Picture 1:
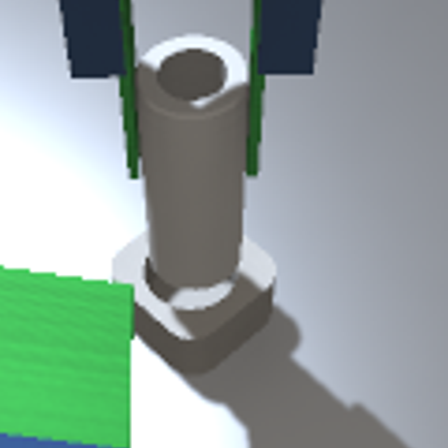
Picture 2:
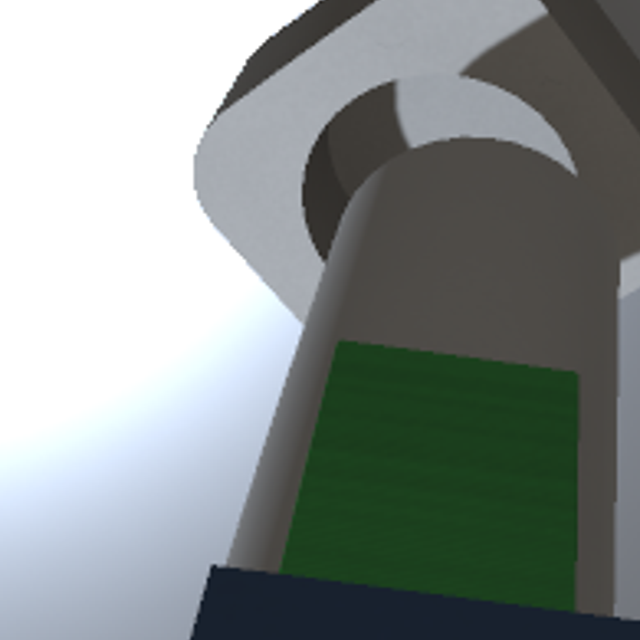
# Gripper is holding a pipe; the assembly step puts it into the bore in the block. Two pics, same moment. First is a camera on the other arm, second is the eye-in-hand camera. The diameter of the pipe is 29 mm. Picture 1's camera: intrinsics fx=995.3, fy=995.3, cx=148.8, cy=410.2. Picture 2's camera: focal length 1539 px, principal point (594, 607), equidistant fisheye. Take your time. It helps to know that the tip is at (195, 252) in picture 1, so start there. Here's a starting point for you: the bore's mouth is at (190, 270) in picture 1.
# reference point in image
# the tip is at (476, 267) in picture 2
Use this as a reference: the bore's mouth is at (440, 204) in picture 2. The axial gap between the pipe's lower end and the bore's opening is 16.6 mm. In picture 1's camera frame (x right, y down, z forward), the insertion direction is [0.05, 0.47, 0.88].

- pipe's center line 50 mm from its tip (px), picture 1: (193, 139)
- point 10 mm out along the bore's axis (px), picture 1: (190, 251)
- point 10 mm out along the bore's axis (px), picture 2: (430, 245)
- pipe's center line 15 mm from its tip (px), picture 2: (462, 343)
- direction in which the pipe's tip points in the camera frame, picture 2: [0.02, -0.66, 0.76]
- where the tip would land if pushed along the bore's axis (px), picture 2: (489, 196)
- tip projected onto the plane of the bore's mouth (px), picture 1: (195, 282)

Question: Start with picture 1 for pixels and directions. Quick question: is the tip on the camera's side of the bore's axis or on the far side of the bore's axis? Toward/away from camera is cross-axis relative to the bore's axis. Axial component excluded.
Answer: camera's side

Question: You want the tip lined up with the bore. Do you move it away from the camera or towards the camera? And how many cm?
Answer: away, 0.53 cm
